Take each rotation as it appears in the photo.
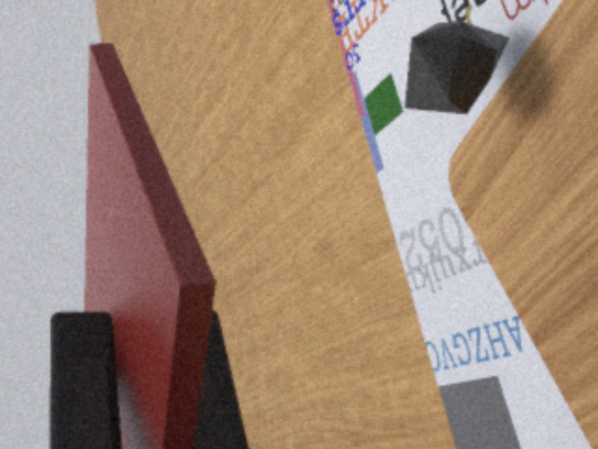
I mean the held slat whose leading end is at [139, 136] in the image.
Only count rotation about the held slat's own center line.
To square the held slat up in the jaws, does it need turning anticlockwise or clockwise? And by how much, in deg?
clockwise, 8°
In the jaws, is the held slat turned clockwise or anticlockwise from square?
anticlockwise
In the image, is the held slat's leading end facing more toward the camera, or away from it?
toward
